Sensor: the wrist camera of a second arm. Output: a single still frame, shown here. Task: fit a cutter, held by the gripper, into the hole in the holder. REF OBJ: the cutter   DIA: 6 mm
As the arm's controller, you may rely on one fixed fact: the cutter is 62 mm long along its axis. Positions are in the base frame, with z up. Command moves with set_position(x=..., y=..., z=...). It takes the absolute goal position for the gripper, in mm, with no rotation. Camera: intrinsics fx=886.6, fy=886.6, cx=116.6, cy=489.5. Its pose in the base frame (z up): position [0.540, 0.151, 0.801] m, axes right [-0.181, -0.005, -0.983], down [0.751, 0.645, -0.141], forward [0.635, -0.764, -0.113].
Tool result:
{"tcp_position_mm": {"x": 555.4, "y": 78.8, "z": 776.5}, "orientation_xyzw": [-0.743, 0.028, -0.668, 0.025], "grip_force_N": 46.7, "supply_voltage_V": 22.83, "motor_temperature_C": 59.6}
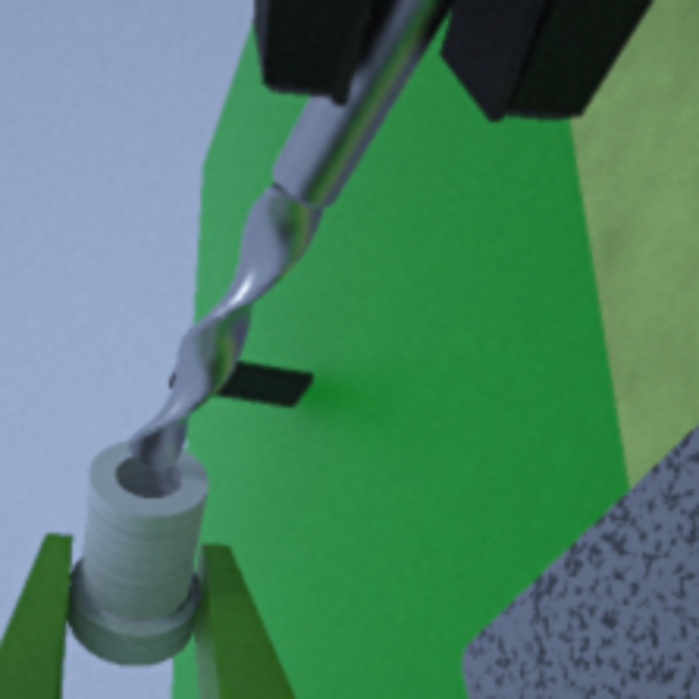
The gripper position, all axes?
{"x": 555.4, "y": 78.8, "z": 776.5}
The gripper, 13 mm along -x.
set_position(x=542.4, y=78.8, z=776.5)
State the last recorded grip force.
46.7 N
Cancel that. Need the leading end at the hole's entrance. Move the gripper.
set_position(x=557.0, y=80.1, z=776.2)
